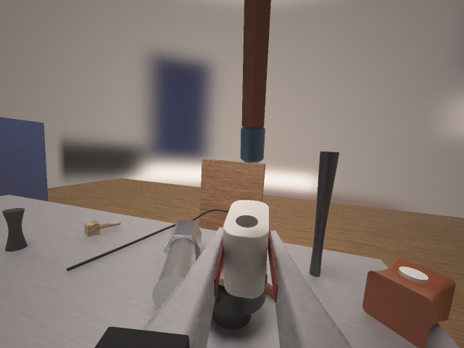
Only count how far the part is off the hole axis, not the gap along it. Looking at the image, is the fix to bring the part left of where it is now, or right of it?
The fix is to bring it left.

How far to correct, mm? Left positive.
1 mm

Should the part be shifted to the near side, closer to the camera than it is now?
No
